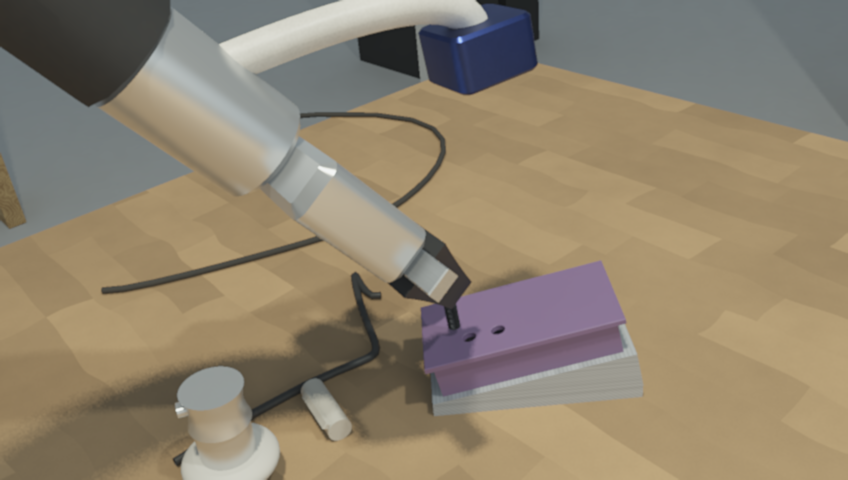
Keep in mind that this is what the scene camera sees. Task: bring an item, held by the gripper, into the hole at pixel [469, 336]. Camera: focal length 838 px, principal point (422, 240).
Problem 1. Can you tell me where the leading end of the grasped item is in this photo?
(454, 326)
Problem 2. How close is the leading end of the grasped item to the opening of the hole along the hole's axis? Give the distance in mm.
3.6 mm
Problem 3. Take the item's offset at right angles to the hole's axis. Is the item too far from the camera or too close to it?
Too far from the camera, by 6.2 mm.
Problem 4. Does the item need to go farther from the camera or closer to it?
Closer to the camera, by 6.2 mm.
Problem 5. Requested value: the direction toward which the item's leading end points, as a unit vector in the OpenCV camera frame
[0.18, 0.83, 0.52]
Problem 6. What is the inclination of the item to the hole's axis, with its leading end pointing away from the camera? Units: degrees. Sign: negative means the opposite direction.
2
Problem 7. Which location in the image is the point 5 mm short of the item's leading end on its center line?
(452, 317)
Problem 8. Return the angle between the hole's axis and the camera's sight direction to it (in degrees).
53
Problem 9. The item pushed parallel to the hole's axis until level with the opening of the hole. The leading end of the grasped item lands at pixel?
(456, 332)
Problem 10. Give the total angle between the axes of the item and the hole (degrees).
6
